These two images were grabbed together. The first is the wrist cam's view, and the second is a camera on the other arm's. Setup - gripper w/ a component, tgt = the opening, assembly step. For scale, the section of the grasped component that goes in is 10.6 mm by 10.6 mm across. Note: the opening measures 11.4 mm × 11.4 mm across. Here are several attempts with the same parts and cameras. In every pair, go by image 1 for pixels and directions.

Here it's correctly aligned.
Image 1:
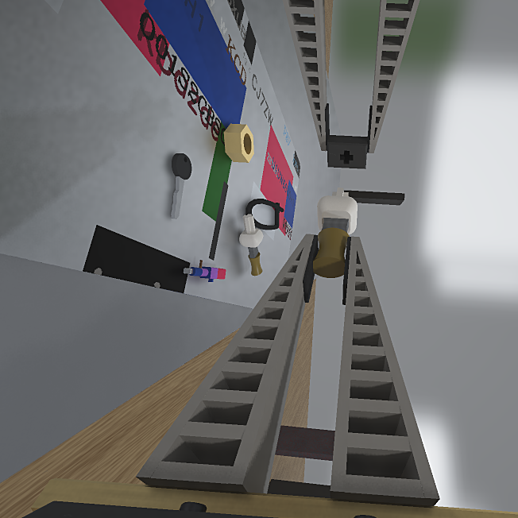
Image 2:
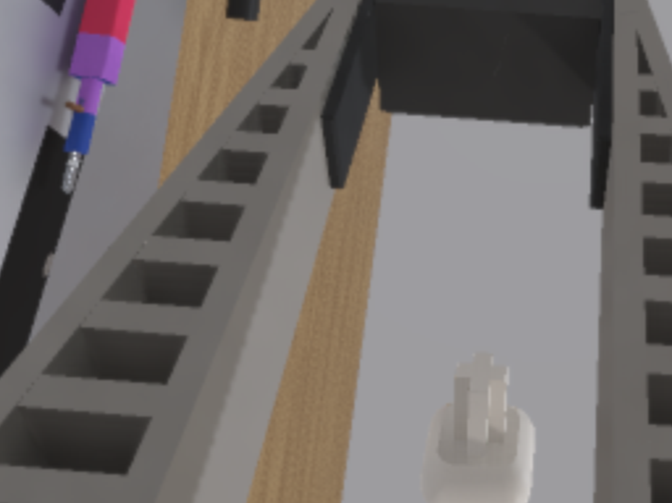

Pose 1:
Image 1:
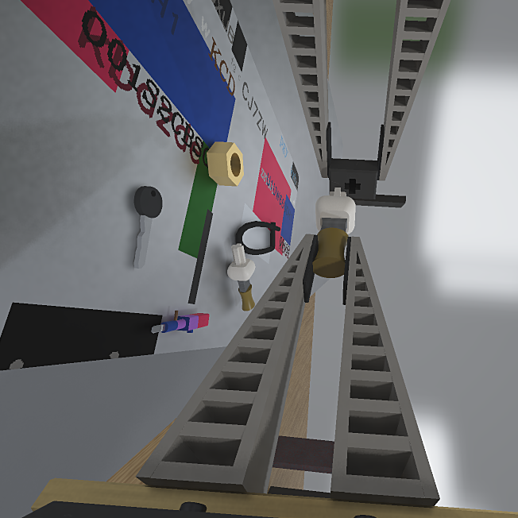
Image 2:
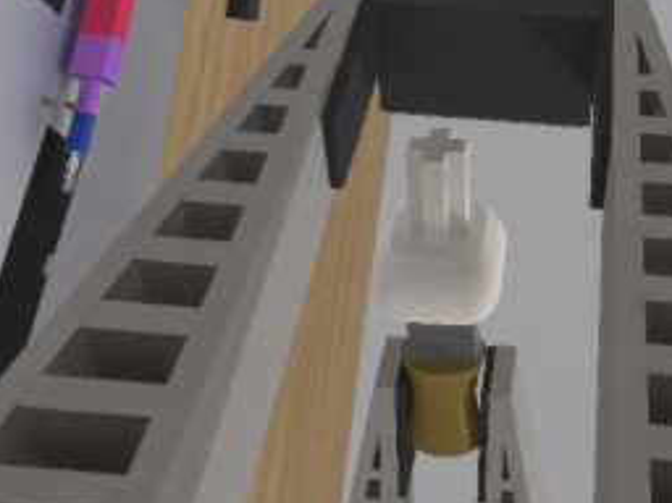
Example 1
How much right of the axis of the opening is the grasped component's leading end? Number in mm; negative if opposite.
-9
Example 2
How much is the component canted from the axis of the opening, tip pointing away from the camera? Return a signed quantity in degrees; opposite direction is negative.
0.0
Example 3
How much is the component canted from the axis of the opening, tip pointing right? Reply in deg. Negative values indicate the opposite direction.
-1.4
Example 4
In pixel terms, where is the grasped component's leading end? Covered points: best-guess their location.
[337, 194]
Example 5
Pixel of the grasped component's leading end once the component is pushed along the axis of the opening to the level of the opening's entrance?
[339, 185]

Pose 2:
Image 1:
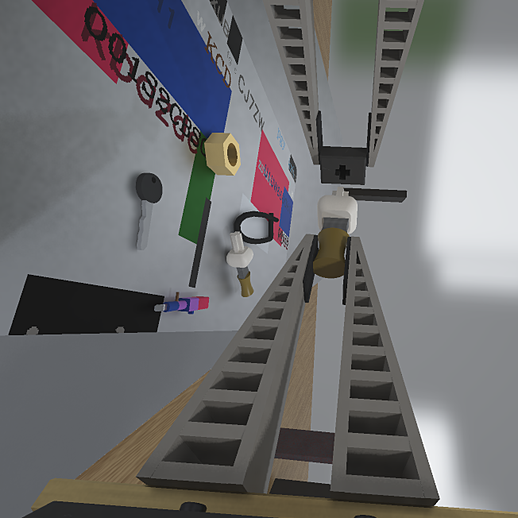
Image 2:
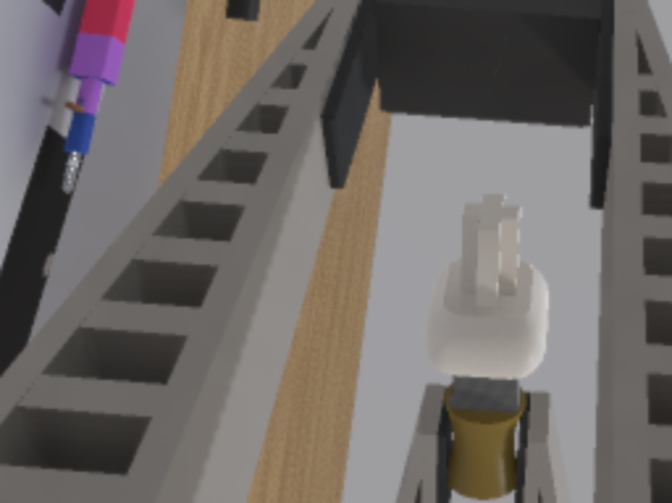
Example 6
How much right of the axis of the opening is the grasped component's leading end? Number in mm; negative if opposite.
1
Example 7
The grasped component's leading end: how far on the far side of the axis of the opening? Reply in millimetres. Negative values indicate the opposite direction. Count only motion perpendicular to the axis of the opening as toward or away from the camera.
2
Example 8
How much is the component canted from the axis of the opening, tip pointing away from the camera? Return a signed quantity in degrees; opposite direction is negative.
0.0
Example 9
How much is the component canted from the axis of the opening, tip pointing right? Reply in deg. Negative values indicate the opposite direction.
0.0
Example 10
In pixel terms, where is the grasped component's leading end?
[340, 193]
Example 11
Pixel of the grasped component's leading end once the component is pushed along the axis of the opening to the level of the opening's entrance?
[343, 175]

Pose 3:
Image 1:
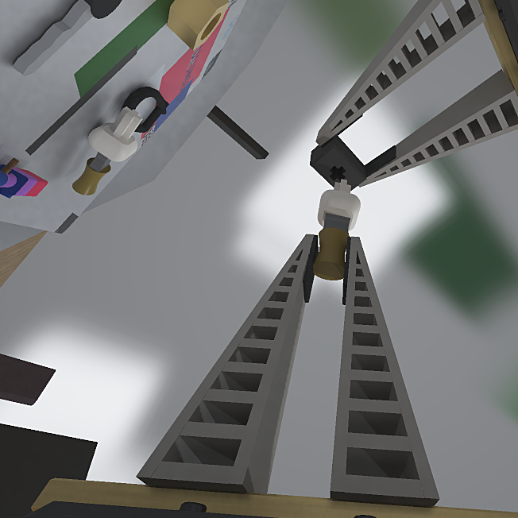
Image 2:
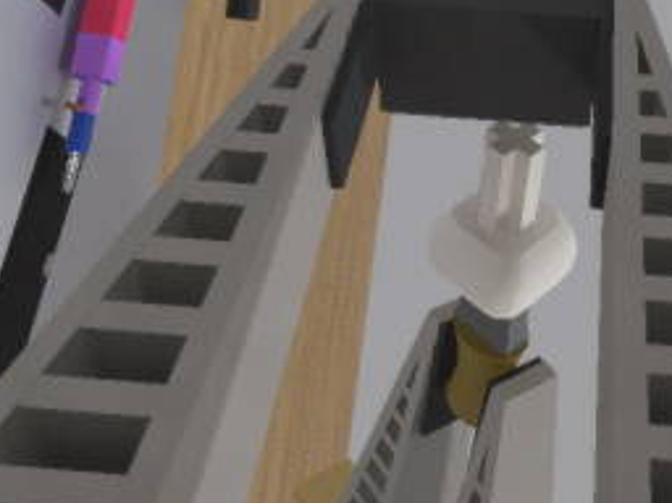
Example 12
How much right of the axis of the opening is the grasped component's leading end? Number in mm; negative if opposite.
3
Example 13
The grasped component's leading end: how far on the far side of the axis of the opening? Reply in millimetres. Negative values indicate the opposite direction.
4
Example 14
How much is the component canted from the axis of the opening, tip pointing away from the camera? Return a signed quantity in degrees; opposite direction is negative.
-0.2
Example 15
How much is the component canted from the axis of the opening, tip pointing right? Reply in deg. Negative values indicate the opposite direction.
6.2
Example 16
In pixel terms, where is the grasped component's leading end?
[342, 186]
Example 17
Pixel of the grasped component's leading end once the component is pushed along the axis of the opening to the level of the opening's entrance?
[342, 178]
